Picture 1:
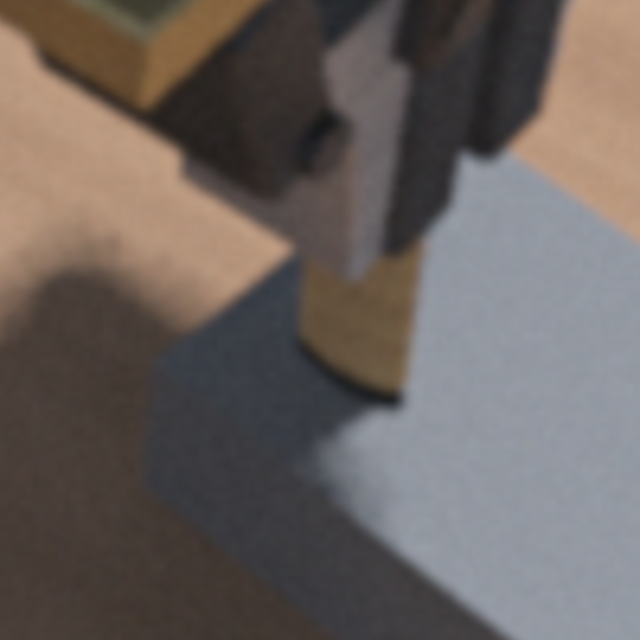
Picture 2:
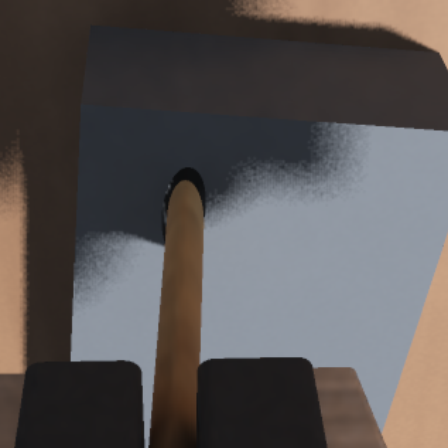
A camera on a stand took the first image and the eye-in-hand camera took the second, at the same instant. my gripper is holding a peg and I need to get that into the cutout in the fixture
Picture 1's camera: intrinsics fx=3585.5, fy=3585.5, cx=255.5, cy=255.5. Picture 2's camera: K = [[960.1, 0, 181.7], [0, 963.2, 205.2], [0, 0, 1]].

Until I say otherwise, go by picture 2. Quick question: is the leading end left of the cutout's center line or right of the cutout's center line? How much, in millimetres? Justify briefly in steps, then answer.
Leading end at (185,223), cutout at (183,212)
Gap along the axis ≈ 1.8 mm
Pushed straight in, it lands at (185,212)
Its miss has a component of 1.5 px right
Scale that way ≈ 10.32 px/mm
Offset = 1.5 / 10.32 = 0.1 mm
Answer: Right, 0.1 mm
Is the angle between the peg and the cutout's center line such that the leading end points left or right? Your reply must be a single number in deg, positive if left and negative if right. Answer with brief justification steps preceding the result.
Leading end at (185,223)
20 mm back along its center line: (177,377)
If it were straight, that would be at (191,378)
The difference has a component of 14.7 px left
At about 12.73 px/mm, that's 14.7 / 12.73 = 1.2 mm
Its tail end leans asin(1.2 / 20) = 3° that way, so its leading end points right
Answer: -3
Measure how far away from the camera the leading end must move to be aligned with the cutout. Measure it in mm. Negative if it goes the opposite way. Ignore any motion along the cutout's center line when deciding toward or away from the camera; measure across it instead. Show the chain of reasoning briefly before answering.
Picture 2: leading end at (185,223), cutout at (183,212)
Picture 1: leading end at (353,353), cutout at (350,369)
Let g be the gap along the axis, d the offset away from picture 2's camera, and s the offset to the right in picture 2
s ≈ 0.1 mm
In picture 2 it looks 1.0 mm out along the axis: 0.6 g + 0.8 d = 1.0
In picture 1 it looks 1.2 mm out along the axis: 0.62 g - 0.35 d + 0.7 s = 1.2
Solving: g = 1.8 mm, d = -0.1 mm
Answer: 0.1
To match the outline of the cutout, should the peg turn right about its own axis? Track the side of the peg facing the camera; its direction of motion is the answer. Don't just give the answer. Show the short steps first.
Across its leading end, its midline runs from (167,223) to (203,223)
Matched to the cutout, that would run from (167,221) to (203,225)
So it's rolled about 6° left
Answer: Yes
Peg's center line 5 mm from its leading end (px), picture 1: (357,314)
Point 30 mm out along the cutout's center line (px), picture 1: (392,107)
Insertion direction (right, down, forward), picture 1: [-0.08, 0.64, 0.76]
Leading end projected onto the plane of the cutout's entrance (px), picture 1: (351,368)
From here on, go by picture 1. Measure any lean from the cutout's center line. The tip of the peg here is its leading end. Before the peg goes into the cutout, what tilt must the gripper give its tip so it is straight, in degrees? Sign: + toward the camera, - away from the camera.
+3°
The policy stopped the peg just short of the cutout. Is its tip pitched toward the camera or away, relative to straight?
Its tip is pitched away from the camera.
